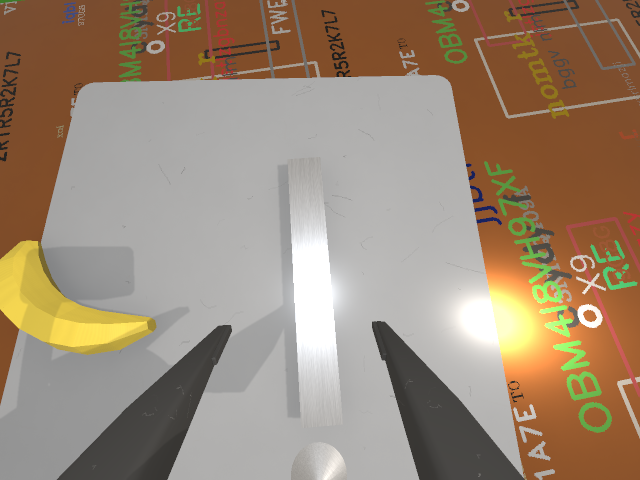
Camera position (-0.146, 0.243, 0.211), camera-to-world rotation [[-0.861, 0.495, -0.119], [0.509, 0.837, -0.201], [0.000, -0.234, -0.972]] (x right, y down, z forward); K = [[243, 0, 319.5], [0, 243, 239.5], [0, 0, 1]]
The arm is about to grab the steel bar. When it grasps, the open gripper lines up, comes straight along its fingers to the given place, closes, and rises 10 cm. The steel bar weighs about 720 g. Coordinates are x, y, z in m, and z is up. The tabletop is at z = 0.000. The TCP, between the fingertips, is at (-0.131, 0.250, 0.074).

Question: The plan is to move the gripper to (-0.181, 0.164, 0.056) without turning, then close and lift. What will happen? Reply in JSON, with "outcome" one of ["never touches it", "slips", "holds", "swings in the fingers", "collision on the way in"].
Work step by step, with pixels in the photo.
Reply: Open fingertips: (252, 174) and (358, 172)
Their height above the table: 0.056 m
Way in: clear.
Between the pads: nothing. They close 0.048 m short of it.
Answer: {"outcome": "never touches it"}

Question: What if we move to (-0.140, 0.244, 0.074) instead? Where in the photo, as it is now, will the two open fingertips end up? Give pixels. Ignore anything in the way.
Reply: (243, 307) and (380, 304)

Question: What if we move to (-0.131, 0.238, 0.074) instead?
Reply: (221, 305) and (358, 302)

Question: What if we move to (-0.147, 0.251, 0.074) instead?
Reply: (260, 312) and (398, 309)

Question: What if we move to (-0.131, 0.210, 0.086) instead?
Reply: (189, 258) and (333, 255)
